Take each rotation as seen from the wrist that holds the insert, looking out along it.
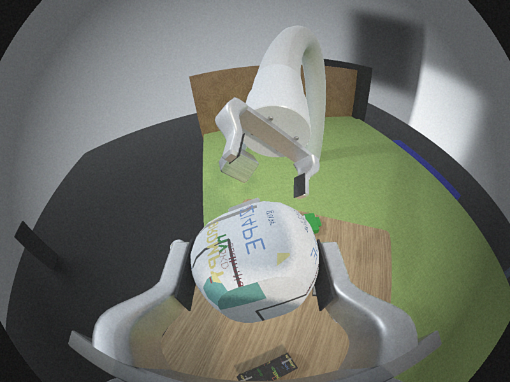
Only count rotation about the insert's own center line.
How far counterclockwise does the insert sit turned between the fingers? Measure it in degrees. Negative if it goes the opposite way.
19
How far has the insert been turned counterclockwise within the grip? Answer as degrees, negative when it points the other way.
19
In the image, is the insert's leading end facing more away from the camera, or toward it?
away
